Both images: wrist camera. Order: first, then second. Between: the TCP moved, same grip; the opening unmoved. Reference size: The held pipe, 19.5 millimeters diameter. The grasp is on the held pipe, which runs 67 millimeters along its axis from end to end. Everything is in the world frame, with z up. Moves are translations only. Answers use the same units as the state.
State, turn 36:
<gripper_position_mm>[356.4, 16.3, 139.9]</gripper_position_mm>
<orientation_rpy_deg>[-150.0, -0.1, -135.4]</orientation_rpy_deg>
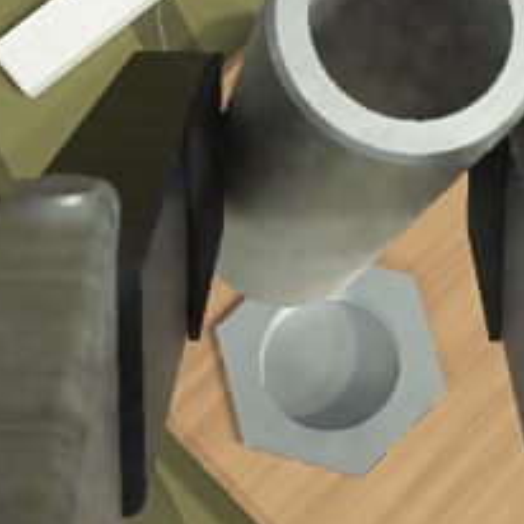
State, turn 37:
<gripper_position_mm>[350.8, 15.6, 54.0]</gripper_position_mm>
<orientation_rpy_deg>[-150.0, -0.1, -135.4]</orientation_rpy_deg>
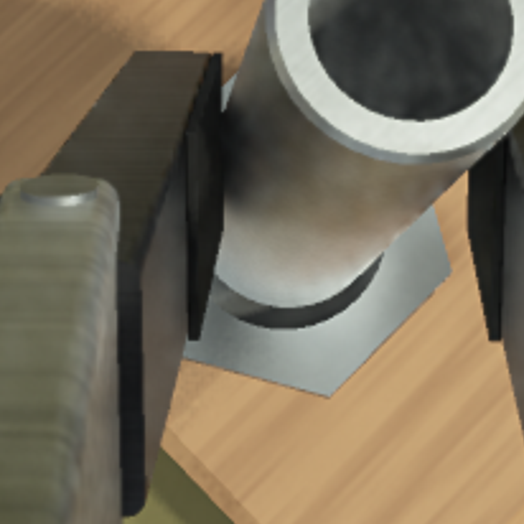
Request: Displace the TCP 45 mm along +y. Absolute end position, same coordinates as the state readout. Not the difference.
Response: [350.8, 60.6, 54.0]
